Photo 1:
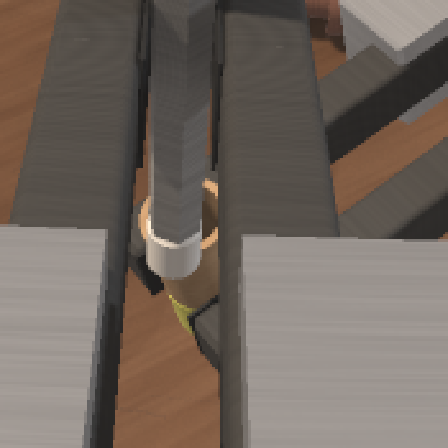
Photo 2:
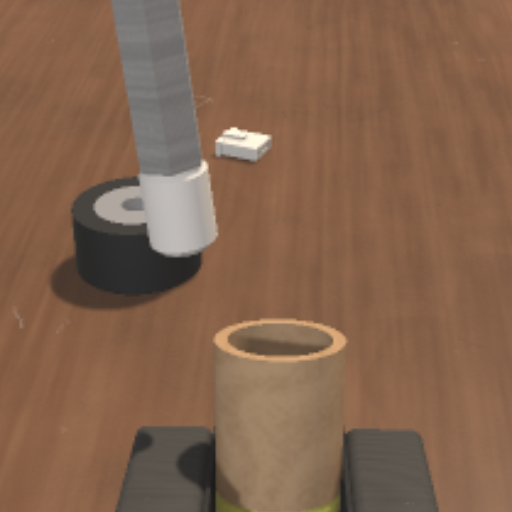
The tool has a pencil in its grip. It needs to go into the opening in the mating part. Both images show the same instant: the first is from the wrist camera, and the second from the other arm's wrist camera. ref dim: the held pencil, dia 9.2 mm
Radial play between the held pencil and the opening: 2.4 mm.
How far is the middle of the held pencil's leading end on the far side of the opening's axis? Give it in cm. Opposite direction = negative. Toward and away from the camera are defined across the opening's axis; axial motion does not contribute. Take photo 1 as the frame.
-1.5

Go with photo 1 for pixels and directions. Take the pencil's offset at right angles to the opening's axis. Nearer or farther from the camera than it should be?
nearer

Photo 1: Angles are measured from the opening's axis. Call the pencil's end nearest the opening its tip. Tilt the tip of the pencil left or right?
Right

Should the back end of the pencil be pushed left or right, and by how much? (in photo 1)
Left, 13°
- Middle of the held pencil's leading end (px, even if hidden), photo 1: (173, 259)
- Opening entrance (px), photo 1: (184, 215)
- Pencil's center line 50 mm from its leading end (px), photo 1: (180, 72)
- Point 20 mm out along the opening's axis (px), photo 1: (161, 153)
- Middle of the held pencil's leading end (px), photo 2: (184, 245)
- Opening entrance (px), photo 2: (280, 339)
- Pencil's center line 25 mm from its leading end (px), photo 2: (156, 70)
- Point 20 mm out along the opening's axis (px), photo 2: (282, 189)
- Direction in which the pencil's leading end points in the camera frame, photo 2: [0.10, 0.77, 0.63]
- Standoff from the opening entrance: 1.0 cm
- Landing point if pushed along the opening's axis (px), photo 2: (185, 317)
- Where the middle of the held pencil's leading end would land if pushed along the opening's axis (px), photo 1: (185, 288)

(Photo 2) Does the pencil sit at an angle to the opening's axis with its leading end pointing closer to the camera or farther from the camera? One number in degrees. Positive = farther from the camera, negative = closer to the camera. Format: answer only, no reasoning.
11

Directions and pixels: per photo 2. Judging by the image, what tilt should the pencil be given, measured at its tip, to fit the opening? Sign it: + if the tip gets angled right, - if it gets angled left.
-7°
